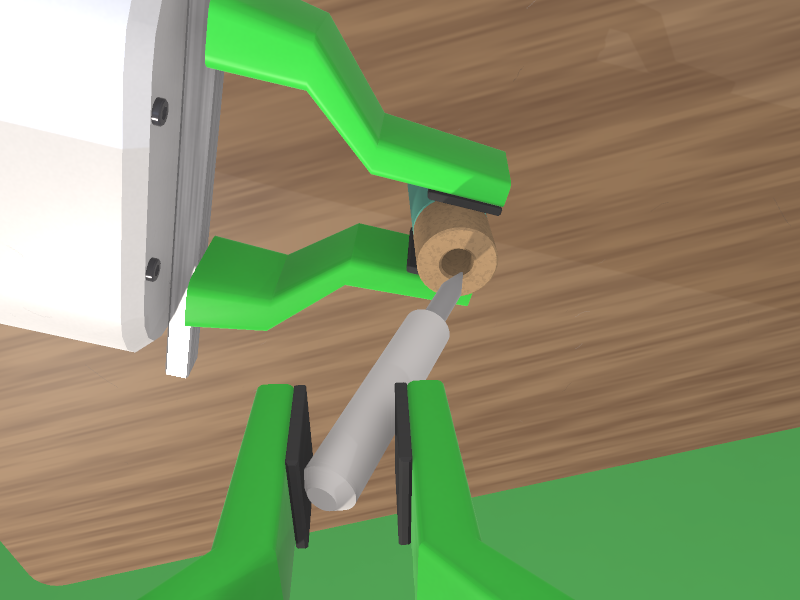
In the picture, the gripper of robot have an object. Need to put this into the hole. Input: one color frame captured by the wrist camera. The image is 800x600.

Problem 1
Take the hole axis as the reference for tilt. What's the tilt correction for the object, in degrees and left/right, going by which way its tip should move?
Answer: 25° left
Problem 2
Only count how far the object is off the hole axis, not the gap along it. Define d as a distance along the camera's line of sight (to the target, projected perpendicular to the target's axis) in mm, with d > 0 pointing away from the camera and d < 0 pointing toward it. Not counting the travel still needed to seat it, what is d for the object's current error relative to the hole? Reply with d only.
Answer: 1.9
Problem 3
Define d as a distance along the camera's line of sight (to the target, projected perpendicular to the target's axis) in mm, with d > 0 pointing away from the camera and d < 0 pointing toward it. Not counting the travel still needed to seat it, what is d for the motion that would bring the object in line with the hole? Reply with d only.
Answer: -1.9
